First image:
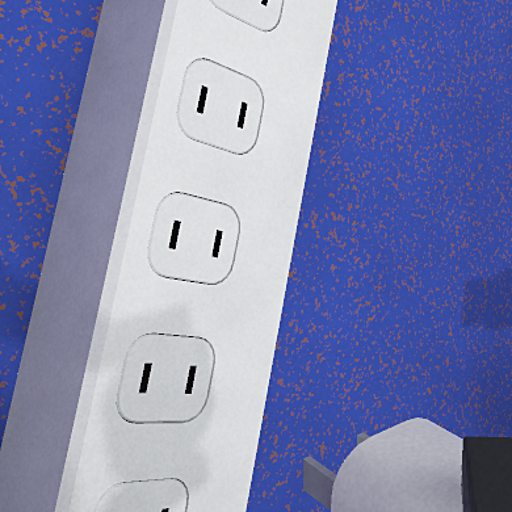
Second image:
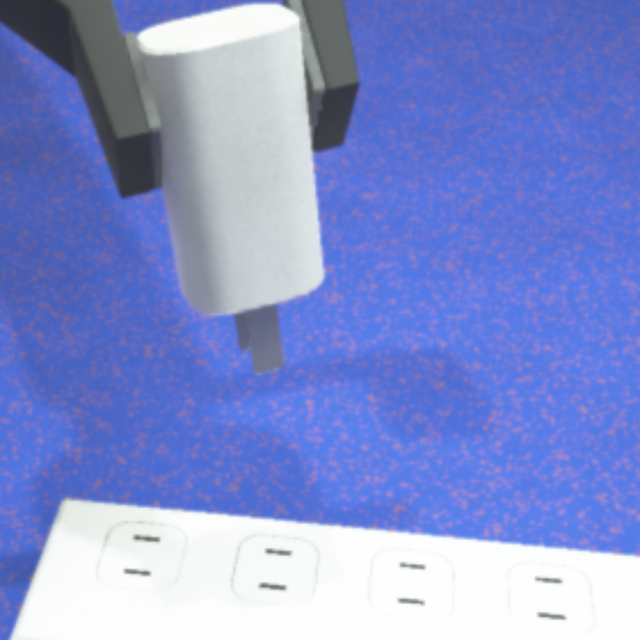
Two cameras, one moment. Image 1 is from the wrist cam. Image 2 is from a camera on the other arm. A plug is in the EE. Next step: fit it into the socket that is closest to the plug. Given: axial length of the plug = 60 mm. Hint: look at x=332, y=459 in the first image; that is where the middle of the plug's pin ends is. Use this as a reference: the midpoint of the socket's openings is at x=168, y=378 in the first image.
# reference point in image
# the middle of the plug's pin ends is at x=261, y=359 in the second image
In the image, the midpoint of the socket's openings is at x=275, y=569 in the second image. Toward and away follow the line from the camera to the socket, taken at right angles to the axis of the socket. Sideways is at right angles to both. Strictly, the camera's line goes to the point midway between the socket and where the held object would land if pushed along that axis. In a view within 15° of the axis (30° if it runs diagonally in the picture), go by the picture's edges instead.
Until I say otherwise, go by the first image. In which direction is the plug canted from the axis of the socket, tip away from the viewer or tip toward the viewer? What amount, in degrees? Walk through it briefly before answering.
If it were straight, the plug would be seen about 50° from end-on
It's seen about 47° from end-on
Its rear end leans 50 - 47 = 3° toward the viewer, so its tip points away from the viewer
Answer: away, 3°
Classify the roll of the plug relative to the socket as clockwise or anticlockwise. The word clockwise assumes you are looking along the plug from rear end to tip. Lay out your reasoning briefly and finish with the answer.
Across its tip, its midline runs from x=301, y=473 to x=361, y=446
Matched to the socket, that would run from x=303, y=459 to x=359, y=458
So it's rolled about 21° anticlockwise
Answer: anticlockwise
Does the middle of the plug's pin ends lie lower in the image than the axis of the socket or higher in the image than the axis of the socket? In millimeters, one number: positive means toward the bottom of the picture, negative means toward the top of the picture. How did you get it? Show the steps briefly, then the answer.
Tip at x=332, y=459, socket at x=168, y=378
Gap along the axis ≈ 55.6 mm
Pushed straight in, it lands at x=158, y=404
Its miss has a component of 27.2 px toward the bottom of the picture
Scale that way ≈ 4.52 px/mm
Offset = 27.2 / 4.52 = 6.0 mm
Answer: 6.0
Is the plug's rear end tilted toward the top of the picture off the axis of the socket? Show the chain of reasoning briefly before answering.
Tip at x=332, y=459
10 mm back along its center line: x=366, y=482
If it were straight, that would be at x=372, y=471
The difference has a component of 12.1 px toward the bottom of the picture
At about 5.86 px/mm, that's 12.1 / 5.86 = 2.1 mm
Its rear end leans asin(2.1 / 10) = 12° that way, so its tip points toward the top of the picture
Answer: no
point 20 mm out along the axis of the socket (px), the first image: x=223, y=394
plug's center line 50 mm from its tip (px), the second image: x=223, y=88
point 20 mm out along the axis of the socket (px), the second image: x=279, y=503
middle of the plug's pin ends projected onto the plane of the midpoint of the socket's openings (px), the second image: x=252, y=563
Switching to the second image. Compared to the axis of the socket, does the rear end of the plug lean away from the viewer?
yes
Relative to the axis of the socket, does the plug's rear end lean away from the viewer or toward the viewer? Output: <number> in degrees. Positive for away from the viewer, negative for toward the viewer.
7
